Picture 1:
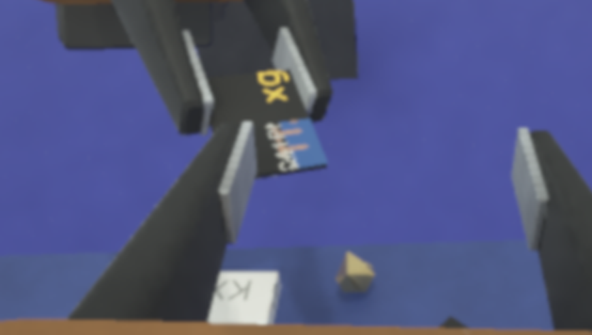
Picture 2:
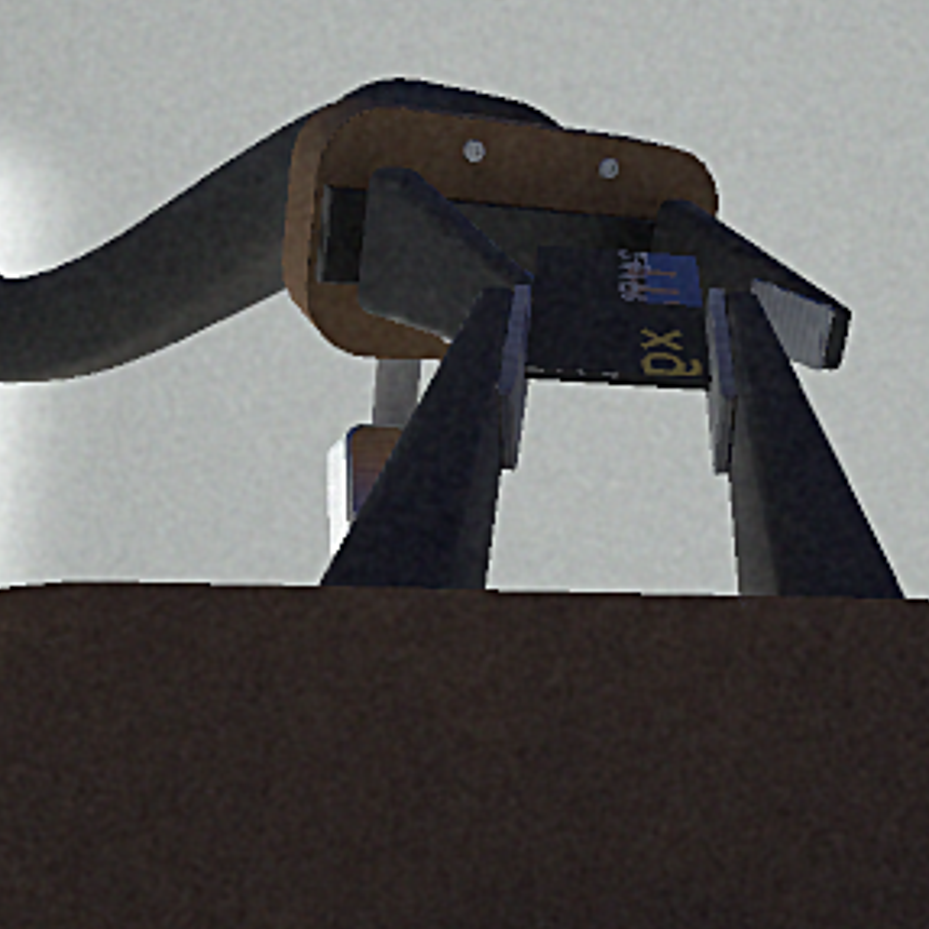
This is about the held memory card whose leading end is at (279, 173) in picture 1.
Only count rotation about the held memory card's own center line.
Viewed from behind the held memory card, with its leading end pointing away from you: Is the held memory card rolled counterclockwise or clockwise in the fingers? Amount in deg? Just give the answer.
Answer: Clockwise, 4 degrees

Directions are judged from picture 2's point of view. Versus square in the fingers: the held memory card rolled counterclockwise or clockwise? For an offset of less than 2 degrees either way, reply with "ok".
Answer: Clockwise

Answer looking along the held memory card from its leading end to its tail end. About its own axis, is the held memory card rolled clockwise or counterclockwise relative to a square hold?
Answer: Counterclockwise
